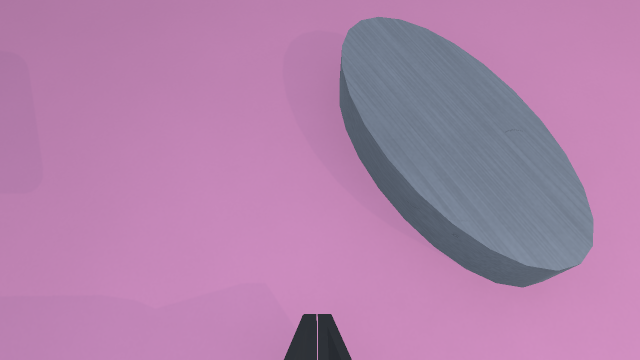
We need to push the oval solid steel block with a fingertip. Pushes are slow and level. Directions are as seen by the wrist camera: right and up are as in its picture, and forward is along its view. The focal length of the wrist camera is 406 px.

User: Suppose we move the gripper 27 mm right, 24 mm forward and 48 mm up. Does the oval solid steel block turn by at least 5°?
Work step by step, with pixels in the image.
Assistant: The push goes from [317, 348] to [422, 125].
In the image, it goes mostly up.
The center of mass is at [444, 140].
The push's line passes left of the center of mass.
Pushing up, left of the center of mass, turns it clockwise.
Answer: Yes.

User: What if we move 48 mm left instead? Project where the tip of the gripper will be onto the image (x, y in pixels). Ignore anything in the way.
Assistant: [77, 348]

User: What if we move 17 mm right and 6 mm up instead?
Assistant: [401, 320]
